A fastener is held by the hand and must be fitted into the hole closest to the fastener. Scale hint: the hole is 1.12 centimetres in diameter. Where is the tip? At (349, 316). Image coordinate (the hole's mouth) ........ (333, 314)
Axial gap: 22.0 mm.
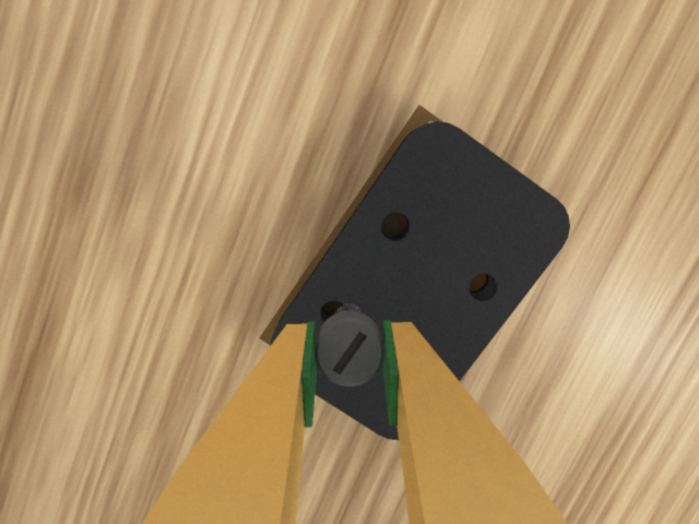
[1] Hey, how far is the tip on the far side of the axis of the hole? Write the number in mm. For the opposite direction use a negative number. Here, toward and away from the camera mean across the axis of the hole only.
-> -5.9
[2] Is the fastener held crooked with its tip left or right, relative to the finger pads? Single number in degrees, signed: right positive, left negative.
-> 0
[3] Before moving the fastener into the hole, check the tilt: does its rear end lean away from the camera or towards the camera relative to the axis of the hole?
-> towards
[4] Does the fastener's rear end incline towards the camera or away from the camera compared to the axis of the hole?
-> towards
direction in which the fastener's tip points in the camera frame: [0.00, -0.12, 0.99]
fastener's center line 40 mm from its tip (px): (349, 347)
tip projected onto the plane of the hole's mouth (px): (349, 300)
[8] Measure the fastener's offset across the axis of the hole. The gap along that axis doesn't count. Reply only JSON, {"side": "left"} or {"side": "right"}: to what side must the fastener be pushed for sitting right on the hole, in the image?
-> {"side": "left"}
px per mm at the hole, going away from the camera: 2.5
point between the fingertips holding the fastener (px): (349, 344)
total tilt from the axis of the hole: 4 degrees
